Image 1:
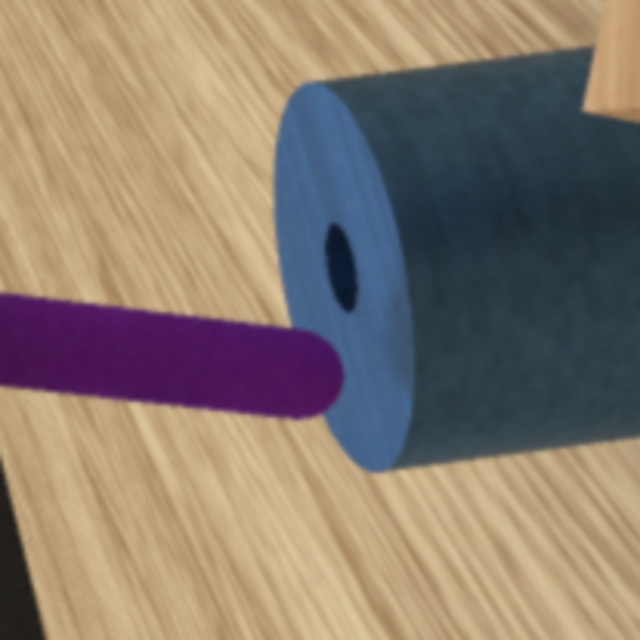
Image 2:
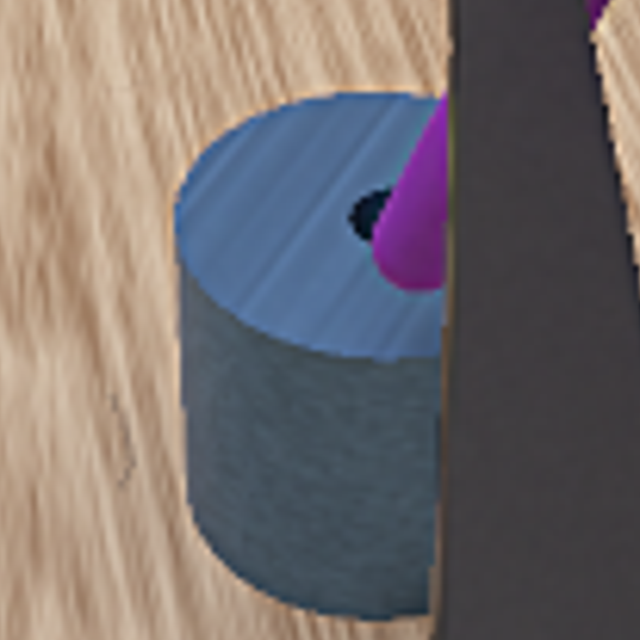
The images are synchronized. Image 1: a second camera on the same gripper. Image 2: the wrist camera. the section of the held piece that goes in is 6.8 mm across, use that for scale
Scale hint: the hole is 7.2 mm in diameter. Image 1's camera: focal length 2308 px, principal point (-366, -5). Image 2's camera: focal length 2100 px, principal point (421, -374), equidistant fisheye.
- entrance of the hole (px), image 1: (341, 267)
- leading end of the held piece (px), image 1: (336, 378)
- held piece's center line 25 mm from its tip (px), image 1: (30, 342)
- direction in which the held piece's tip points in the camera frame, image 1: [0.96, 0.14, 0.23]
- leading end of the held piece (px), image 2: (402, 277)
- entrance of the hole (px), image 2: (397, 218)
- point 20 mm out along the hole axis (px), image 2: (407, 6)
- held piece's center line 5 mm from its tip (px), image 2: (429, 228)
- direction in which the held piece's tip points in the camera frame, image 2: [-0.37, 0.85, 0.38]
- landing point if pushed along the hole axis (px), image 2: (400, 321)
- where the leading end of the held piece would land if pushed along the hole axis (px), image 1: (392, 371)

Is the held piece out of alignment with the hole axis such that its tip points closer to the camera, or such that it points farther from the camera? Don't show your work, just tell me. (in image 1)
farther

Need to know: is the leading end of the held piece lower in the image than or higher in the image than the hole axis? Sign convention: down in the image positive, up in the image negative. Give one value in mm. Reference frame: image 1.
+8.3

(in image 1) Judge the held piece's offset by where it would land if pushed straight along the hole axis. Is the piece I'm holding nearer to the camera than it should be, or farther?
It's nearer than it should be.

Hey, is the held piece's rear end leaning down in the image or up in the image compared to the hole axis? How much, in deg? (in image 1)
up, 13°

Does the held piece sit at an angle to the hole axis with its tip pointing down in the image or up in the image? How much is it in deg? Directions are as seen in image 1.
down, 13°
